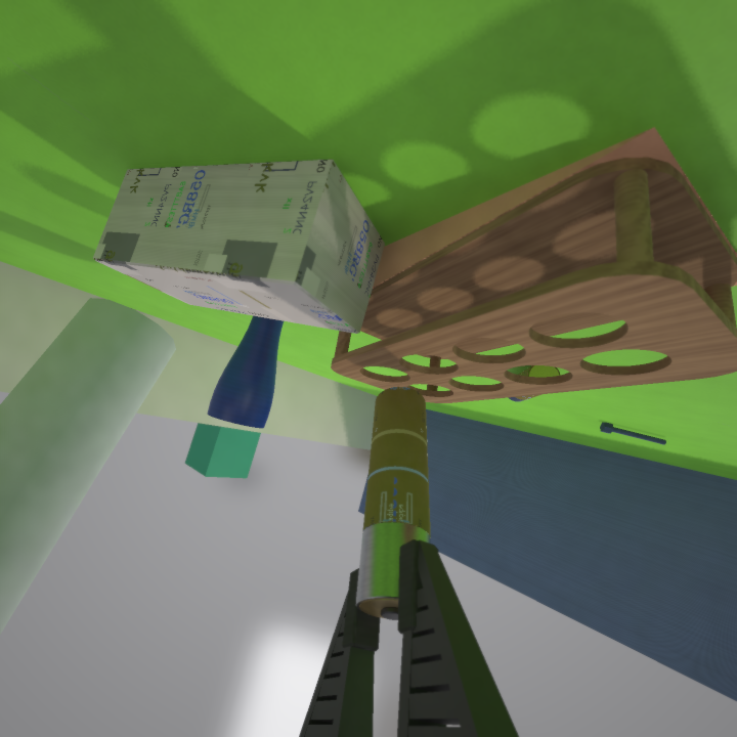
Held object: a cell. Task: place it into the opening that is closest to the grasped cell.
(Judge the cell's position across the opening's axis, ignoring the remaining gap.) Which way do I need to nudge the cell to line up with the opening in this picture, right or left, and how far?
Left, 7 mm

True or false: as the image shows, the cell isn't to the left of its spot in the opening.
True

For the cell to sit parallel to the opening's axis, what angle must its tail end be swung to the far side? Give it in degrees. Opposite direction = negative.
30

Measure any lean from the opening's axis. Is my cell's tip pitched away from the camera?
Yes.

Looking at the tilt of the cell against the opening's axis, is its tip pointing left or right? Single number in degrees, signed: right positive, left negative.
-4

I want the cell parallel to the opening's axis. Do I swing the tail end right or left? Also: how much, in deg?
4 deg left
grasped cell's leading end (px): (400, 403)
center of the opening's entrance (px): (384, 374)
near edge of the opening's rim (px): (385, 367)
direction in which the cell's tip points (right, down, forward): [0.09, -0.68, 0.73]
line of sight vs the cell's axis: 48 deg
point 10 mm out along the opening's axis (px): (381, 400)

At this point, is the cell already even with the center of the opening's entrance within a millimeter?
no
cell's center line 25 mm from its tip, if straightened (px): (390, 473)
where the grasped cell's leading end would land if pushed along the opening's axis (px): (403, 377)
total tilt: 30 deg
